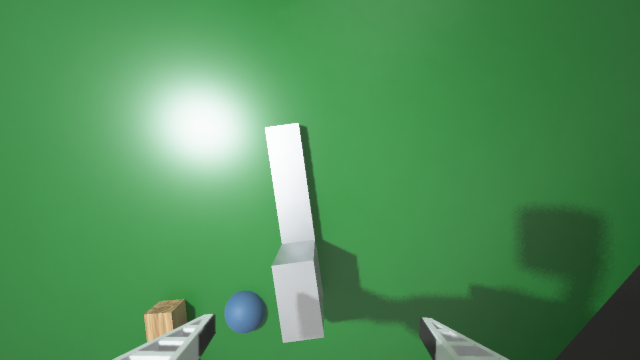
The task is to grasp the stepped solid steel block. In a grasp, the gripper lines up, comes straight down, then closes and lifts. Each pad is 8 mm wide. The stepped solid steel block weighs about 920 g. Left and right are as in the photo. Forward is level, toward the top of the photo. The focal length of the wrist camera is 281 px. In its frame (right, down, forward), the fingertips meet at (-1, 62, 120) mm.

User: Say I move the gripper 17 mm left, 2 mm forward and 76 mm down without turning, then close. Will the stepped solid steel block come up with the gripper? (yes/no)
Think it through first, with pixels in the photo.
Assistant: Open fingertips: (232, 259) and (357, 261)
Their height above the table: 46 mm
Way in: clear.
The fingers overlap it by 16 mm from their tips.
Width at the pads: 28 mm
Once gripped, the pads press on it about 5° from head-on.
Weight: about 920 g
Center of mass: (298, 254), 4 mm horizontally from the middle of where it's gripped
The pads can hold that.
Answer: yes

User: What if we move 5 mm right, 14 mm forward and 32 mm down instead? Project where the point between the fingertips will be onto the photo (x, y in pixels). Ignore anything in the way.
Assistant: (327, 265)

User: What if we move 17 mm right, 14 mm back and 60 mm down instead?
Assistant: (344, 292)

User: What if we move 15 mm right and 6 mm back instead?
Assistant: (352, 339)

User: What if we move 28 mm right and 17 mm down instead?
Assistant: (374, 304)

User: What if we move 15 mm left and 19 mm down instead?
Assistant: (288, 303)

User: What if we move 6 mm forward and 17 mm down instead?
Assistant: (317, 292)

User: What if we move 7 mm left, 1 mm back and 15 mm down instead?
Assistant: (304, 309)

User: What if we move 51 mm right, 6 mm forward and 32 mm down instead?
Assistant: (411, 280)
